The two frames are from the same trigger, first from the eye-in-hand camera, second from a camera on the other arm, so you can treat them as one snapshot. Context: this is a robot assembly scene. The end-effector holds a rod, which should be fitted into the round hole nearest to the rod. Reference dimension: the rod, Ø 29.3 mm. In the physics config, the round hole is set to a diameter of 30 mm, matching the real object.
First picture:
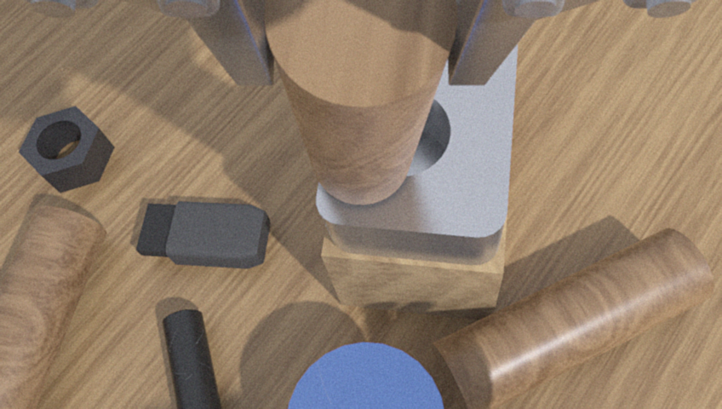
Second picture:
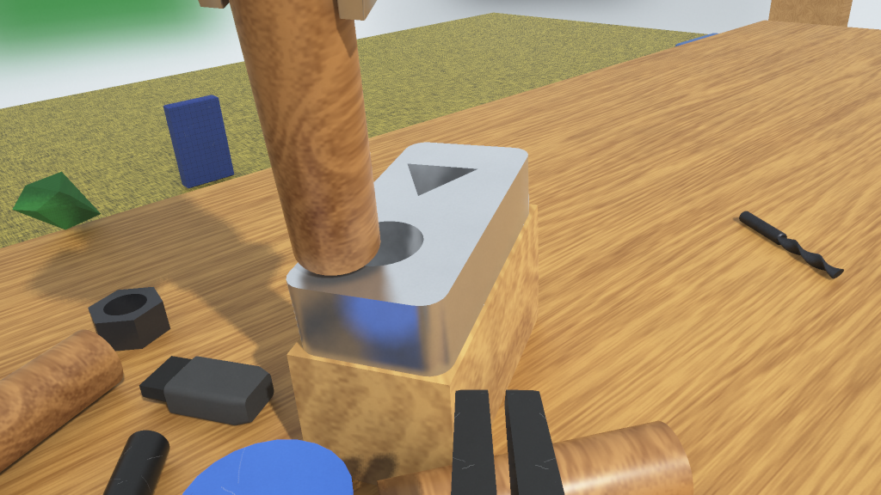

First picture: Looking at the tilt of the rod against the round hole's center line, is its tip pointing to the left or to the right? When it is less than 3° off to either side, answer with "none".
left
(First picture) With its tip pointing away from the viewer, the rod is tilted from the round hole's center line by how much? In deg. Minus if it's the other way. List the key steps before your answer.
If it were straight, the rod would be seen about 27° from end-on
It's seen about 13° from end-on
Its rear end leans 27 - 13 = 14° toward the viewer, so its tip points away from the viewer
=> 14
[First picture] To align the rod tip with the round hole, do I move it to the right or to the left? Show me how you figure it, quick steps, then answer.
Tip at (361,155), round hole at (401,131)
Gap along the axis ≈ 5.4 mm
Pushed straight in, it lands at (363,163)
Its miss has a component of 43.4 px to the left
Scale that way ≈ 3.31 px/mm
Offset = 43.4 / 3.31 = 13.1 mm
=> right
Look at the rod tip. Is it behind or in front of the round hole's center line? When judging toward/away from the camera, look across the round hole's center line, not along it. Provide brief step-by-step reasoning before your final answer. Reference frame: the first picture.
The first picture: tip at (361,155), round hole at (401,131)
The second picture: tip at (336,243), round hole at (380,242)
Let g be the gap along the axis, d the offset away from the first picture's camera, and s the offset to the right in the first picture
s ≈ -13.1 mm
In the first picture it looks -5.4 mm out along the axis: 0.47 g + 0.88 d + 0.06 s = -5.4
In the second picture it looks 2.0 mm out along the axis: 0.86 g + 0.49 d - 0.1 s = 2.0
Solving: g = 5.4 mm, d = -8.2 mm
=> in front
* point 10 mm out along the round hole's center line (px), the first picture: (399,115)
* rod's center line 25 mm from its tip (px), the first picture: (361,133)
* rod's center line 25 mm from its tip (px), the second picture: (326,186)
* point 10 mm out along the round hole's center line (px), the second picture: (376,217)
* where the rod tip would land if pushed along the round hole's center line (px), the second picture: (339,256)
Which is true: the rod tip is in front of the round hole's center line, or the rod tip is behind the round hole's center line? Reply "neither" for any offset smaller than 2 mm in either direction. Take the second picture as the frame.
in front
